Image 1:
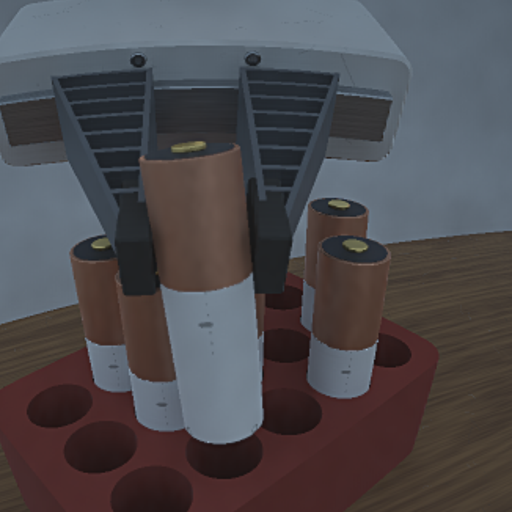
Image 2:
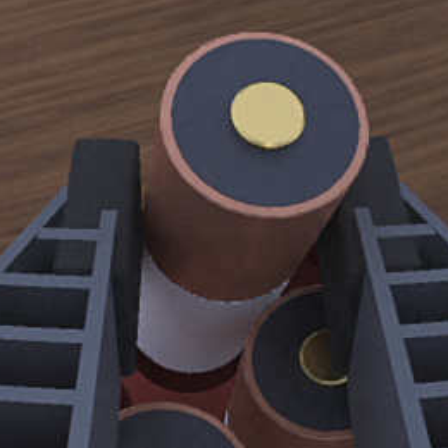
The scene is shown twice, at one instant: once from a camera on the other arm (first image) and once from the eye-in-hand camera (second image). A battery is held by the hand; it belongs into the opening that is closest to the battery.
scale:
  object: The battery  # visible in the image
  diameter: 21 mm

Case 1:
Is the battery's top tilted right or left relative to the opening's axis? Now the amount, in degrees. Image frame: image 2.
5° right

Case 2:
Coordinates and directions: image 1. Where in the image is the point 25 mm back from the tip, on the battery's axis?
(213,336)

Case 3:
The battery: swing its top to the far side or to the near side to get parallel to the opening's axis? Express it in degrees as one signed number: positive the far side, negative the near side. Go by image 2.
5

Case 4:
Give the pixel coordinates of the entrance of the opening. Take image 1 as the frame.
(224,450)

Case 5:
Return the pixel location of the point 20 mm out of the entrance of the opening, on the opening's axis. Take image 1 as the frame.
(223,394)

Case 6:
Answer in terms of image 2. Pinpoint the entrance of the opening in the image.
(188,334)

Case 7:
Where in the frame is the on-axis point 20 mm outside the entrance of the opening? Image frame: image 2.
(192,292)

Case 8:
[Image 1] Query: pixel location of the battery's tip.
(223,419)

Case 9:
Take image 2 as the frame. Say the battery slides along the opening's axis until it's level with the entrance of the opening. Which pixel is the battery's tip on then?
(188,334)

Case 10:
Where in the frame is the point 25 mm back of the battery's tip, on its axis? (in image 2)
(209,264)

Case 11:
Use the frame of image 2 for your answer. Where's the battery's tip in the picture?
(190,312)

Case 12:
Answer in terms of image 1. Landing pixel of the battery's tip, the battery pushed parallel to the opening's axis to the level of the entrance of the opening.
(224,450)
